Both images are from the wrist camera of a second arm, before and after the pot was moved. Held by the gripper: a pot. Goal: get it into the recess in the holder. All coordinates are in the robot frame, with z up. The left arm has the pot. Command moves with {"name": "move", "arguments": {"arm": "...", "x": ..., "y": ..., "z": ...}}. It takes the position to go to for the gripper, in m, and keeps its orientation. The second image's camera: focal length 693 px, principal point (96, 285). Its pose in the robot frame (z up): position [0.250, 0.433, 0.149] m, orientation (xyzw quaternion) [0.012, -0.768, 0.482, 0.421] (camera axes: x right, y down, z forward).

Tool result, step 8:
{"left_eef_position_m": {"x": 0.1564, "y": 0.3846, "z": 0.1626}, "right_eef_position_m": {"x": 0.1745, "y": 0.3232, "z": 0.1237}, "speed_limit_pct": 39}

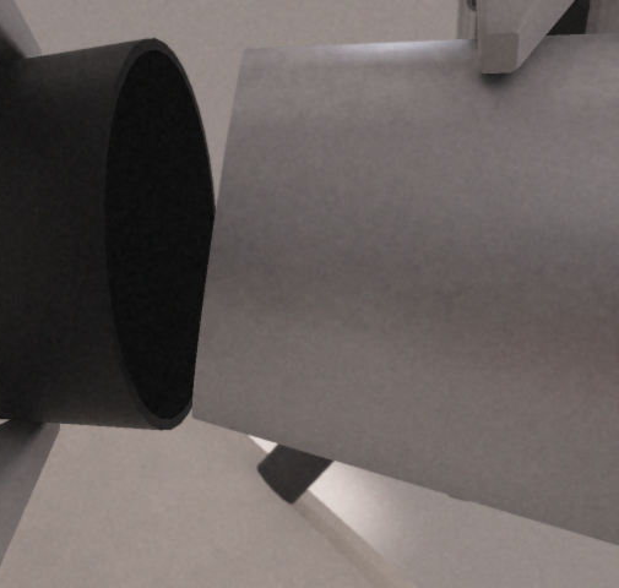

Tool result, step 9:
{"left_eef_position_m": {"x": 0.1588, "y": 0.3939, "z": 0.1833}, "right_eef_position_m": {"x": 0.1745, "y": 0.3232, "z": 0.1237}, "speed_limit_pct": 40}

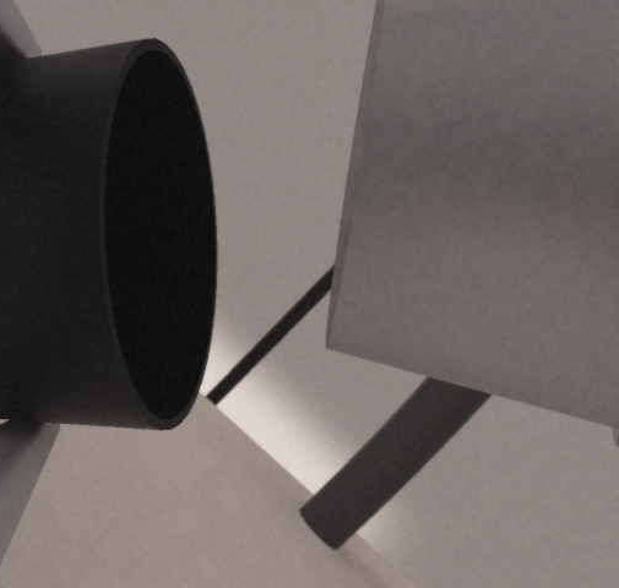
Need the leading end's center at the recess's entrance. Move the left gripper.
{"name": "move", "arguments": {"arm": "left", "x": 0.1577, "y": 0.3764, "z": 0.1571}}
